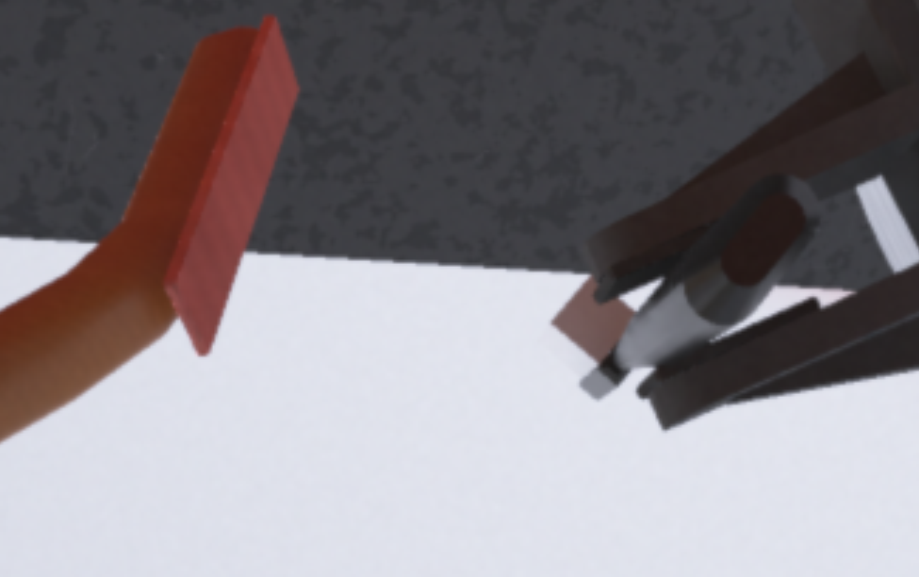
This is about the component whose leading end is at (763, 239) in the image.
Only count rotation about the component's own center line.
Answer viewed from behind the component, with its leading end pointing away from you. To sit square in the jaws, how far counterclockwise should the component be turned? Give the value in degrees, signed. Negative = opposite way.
26
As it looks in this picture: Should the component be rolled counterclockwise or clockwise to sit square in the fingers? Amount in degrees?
Clockwise, 26 degrees
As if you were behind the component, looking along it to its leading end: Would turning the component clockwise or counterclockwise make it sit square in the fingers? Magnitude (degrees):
Counterclockwise, 26 degrees
